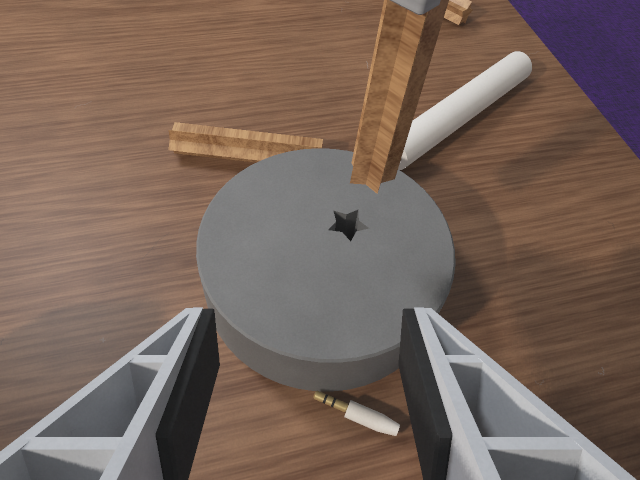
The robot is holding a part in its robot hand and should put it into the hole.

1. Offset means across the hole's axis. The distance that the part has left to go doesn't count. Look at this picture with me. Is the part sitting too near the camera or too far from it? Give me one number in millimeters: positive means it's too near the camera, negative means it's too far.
+8 mm
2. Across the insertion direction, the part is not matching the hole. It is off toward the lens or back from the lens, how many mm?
Toward the lens, 8 mm.
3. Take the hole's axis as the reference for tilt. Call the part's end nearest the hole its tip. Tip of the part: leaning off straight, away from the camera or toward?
Toward
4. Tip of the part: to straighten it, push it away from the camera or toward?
Away
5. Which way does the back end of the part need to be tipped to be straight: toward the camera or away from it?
The back end needs to be tipped toward the camera.
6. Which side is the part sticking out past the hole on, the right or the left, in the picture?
right
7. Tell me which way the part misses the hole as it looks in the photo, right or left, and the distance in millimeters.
Right, 5 millimeters
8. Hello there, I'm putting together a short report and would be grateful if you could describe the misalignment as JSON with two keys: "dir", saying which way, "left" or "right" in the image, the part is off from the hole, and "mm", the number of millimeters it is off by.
{"dir": "right", "mm": 5}
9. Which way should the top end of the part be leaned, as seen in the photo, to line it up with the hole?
Left
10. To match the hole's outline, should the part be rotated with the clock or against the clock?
with
